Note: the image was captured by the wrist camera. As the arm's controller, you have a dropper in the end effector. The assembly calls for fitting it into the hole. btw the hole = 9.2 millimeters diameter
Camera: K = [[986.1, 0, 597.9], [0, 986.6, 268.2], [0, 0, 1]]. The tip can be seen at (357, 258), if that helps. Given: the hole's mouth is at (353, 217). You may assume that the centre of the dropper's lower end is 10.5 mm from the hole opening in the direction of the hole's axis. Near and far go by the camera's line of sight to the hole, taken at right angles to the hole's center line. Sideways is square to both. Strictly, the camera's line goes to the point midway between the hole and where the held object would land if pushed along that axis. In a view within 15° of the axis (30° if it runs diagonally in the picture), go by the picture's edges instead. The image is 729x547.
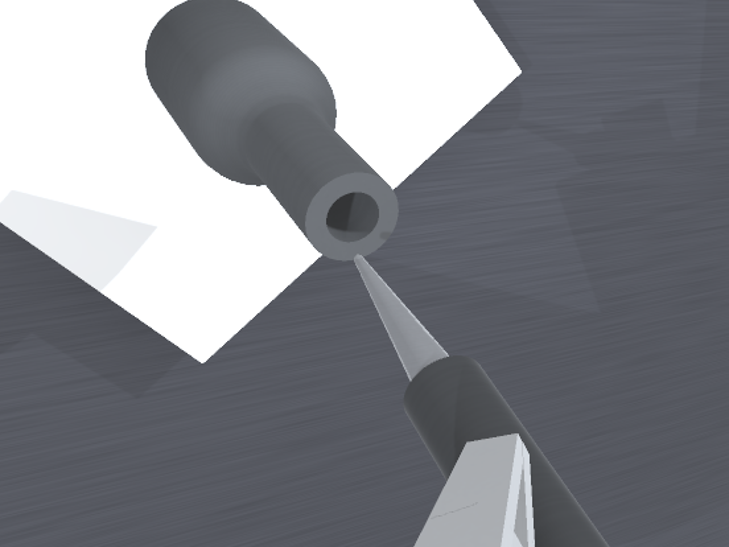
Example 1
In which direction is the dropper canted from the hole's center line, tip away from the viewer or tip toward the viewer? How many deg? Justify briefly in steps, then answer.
Tip at (357, 258)
50 mm back along its center line: (497, 472)
If it were straight, that would be at (510, 441)
The difference has a component of 15.8 px away from the viewer
At about 5.34 px/mm, that's 15.8 / 5.34 = 3.0 mm
Its tail end leans asin(3.0 / 50) = 3° that way, so its tip points toward the viewer
Answer: Toward, 3°
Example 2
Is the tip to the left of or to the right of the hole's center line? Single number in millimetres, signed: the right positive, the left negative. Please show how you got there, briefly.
Tip at (357, 258), hole at (353, 217)
Gap along the axis ≈ 10.5 mm
Pushed straight in, it lands at (334, 229)
Its miss has a component of 22.4 px to the left
Scale that way ≈ 6.12 px/mm
Offset = 22.4 / 6.12 = 3.7 mm
Answer: -3.7
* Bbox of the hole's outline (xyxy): [326, 192, 379, 242]
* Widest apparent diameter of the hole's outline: 56 px
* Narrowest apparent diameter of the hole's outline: 47 px
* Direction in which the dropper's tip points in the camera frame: [-0.51, -0.54, 0.67]
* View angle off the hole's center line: 33°
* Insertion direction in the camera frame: [-0.55, -0.46, 0.70]
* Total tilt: 5°
